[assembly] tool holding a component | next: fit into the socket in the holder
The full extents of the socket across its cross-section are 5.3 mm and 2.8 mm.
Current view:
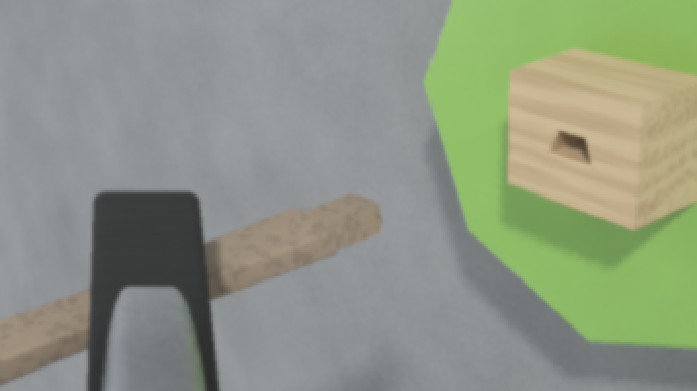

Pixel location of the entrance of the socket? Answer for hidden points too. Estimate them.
(570, 147)
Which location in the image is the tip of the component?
(370, 208)
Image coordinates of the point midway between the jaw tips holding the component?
(145, 275)
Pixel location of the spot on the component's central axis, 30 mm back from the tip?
(96, 314)
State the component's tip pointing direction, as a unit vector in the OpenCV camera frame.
[0.86, -0.26, 0.44]
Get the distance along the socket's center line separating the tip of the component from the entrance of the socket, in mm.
28.2 mm
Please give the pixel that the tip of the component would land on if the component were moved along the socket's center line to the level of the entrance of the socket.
(572, 128)
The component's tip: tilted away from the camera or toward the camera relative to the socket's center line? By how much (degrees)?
0°
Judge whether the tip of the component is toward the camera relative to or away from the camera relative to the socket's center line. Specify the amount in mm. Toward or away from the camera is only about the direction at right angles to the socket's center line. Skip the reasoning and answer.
Toward, 1.4 mm
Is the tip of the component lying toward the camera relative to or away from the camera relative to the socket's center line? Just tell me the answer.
Toward
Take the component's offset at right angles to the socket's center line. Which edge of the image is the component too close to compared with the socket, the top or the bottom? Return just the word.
top
